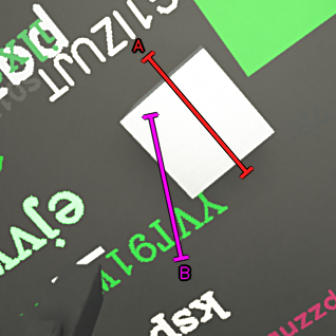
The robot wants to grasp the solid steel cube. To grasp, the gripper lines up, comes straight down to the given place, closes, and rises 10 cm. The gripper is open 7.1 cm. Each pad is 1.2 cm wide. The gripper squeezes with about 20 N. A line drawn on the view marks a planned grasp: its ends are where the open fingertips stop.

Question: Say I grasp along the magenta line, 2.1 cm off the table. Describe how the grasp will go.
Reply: A finger hits the solid steel cube on the way in.
